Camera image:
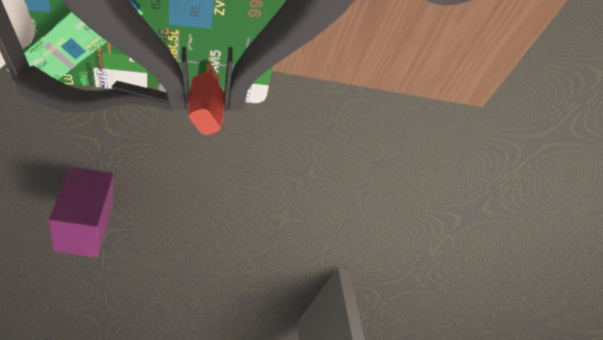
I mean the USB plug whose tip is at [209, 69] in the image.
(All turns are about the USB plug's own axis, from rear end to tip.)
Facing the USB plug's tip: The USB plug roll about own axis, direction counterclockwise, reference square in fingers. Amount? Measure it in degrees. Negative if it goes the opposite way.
-29
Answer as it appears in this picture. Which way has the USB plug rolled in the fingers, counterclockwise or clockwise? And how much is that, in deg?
Counterclockwise, 29°
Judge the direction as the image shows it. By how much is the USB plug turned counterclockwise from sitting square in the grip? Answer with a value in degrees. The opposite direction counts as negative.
29
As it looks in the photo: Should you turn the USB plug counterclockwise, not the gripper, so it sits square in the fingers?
No
